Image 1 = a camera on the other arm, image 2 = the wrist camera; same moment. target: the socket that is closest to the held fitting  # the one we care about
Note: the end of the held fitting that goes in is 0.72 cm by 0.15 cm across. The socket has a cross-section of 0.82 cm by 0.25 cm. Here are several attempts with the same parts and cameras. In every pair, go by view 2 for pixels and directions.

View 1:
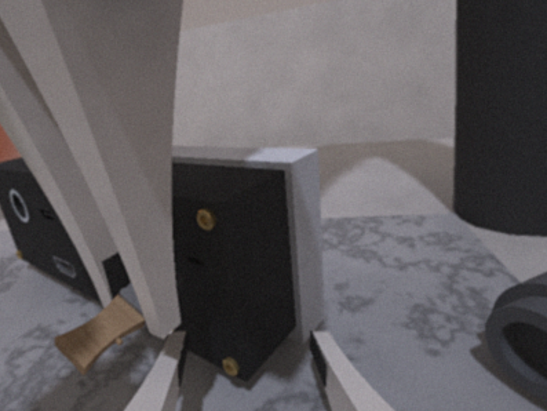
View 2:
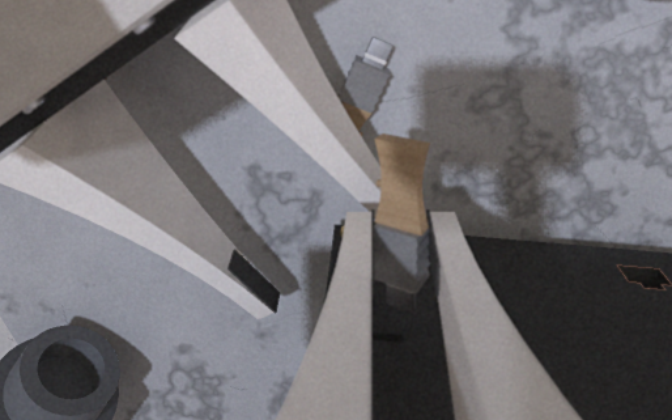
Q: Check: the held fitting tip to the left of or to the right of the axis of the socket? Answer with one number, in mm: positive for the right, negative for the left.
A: +2

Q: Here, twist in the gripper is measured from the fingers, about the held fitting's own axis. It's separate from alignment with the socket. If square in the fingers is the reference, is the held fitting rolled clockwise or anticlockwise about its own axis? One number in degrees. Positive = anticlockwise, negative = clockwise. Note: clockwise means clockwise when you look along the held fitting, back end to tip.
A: -29
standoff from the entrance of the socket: 6 mm

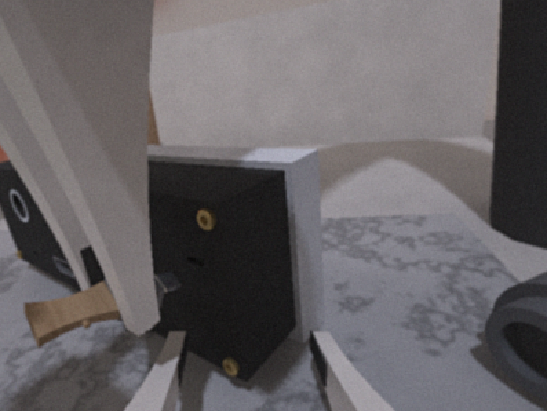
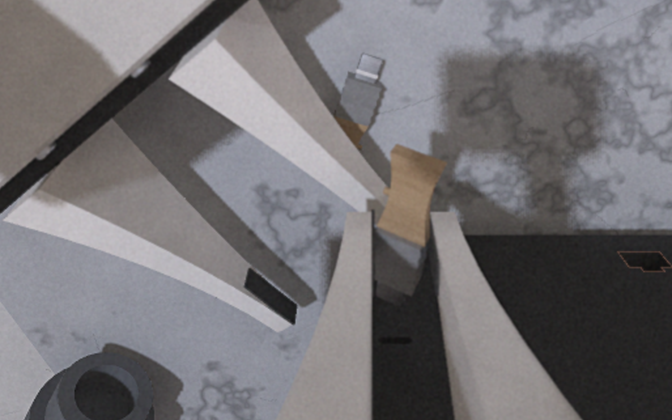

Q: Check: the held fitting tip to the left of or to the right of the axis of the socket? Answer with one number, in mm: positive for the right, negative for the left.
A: -2

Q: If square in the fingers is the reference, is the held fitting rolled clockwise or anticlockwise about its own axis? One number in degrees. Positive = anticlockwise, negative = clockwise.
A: -24
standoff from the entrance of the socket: 11 mm

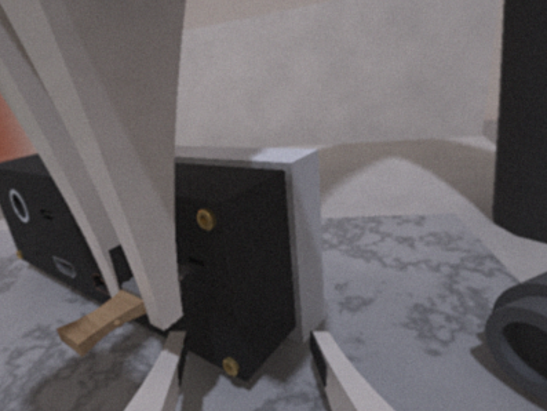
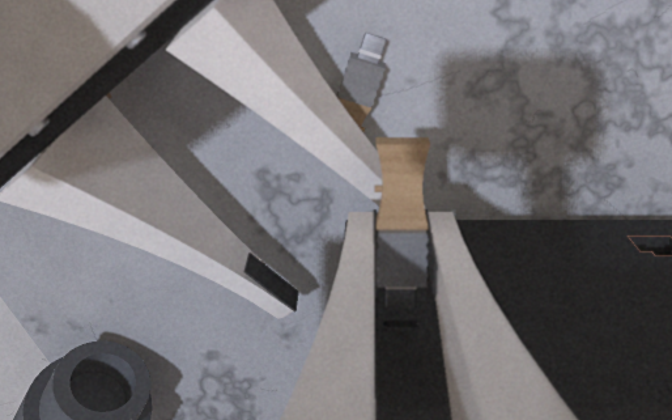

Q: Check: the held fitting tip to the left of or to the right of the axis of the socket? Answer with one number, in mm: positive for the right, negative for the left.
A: 0

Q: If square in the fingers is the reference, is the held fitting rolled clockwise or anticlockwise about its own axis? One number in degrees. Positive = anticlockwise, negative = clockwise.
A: 0
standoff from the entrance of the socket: 4 mm

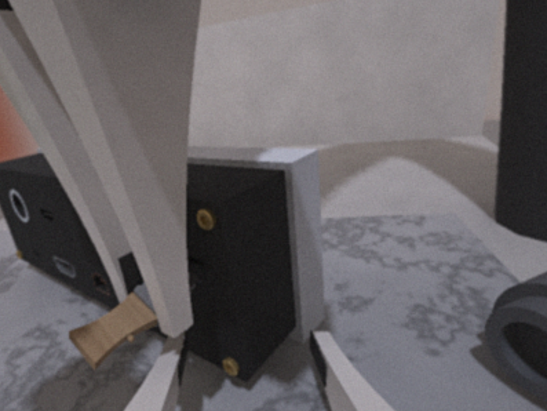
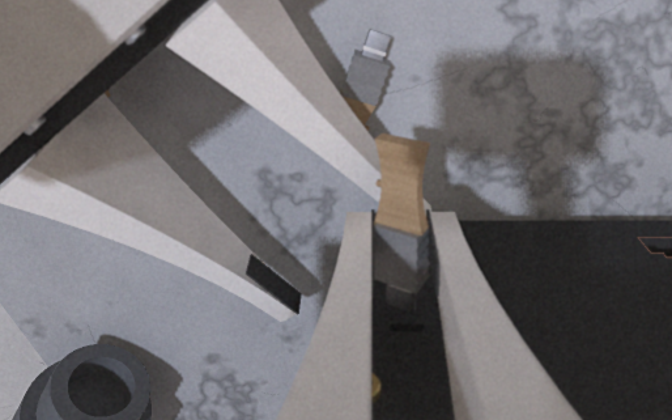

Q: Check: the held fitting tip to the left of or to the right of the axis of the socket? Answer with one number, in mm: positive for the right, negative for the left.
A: -2

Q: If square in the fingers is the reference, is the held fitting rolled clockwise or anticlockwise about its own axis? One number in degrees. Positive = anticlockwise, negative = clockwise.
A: -28
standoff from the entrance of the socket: 3 mm

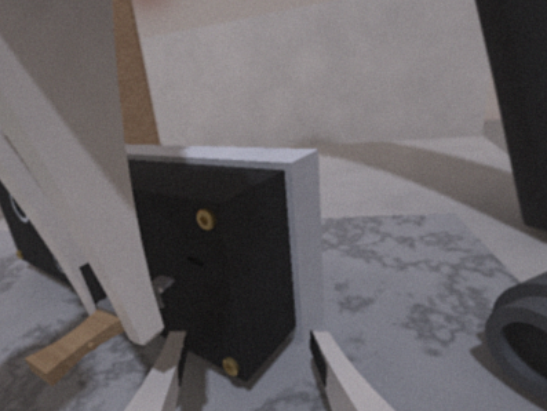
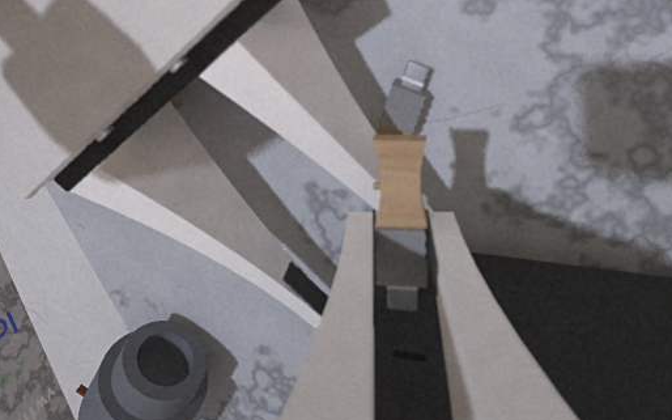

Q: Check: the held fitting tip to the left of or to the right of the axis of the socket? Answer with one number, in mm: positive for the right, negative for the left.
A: -2

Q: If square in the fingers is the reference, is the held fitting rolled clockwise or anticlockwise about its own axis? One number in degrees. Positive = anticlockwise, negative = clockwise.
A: -7
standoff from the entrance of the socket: 14 mm
